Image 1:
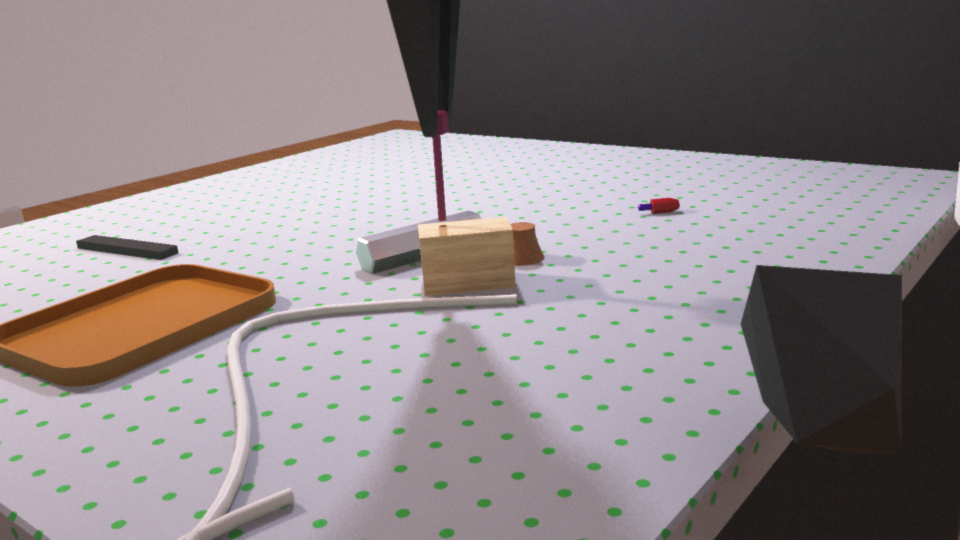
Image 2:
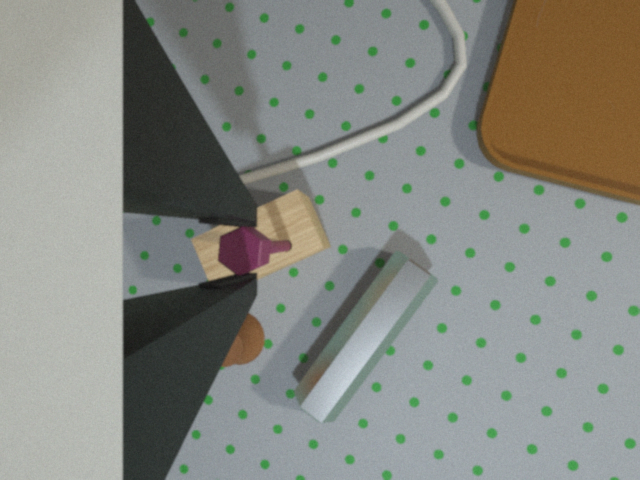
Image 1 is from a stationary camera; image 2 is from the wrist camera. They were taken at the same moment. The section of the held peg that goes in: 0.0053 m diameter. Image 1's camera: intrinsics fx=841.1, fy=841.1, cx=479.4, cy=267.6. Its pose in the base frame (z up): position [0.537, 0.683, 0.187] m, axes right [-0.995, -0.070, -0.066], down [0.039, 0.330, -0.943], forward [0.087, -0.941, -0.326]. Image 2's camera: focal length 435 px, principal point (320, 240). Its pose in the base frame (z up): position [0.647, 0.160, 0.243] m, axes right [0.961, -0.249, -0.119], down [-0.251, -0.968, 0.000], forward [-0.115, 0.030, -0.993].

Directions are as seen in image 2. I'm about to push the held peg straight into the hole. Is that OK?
Yes. It's lined up and straight, so slide it straight in.
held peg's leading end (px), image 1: (442, 220)
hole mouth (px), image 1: (443, 225)
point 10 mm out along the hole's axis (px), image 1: (441, 210)
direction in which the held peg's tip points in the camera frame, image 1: [0.05, 0.95, 0.32]
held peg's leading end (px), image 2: (285, 245)
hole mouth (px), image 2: (286, 245)
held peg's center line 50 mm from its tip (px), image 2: (255, 249)
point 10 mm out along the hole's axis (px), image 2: (281, 245)
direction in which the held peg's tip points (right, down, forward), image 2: [0.13, -0.01, 0.99]
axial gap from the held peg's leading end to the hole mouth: 3.8 mm
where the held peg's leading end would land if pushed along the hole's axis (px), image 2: (286, 245)
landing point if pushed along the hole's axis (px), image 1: (442, 225)
